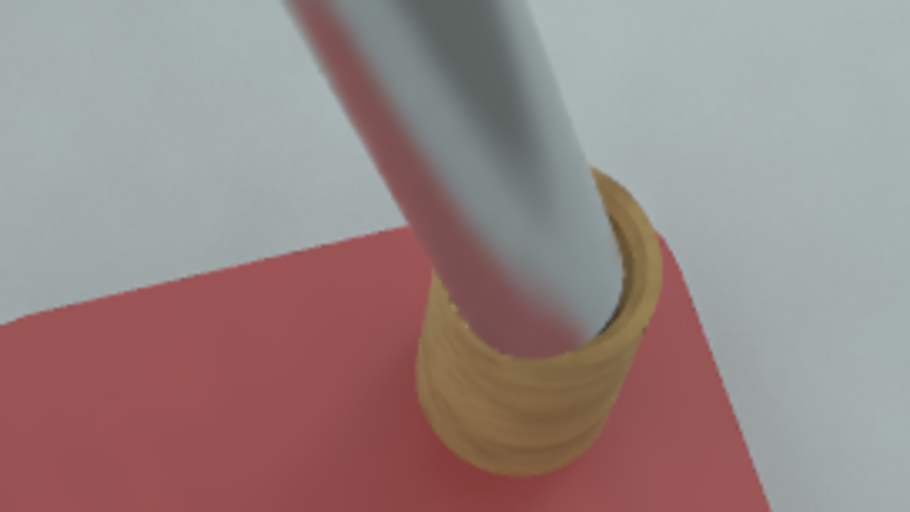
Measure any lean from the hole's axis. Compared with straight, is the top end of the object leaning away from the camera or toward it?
Toward
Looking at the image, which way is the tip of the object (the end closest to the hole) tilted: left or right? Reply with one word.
right
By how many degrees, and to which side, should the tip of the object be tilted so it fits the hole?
15° to the left
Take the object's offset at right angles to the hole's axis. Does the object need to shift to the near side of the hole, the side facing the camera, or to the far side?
far
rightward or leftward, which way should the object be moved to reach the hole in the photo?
rightward
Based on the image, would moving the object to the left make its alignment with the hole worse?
Yes
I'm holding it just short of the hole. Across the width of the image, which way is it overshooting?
To the left.
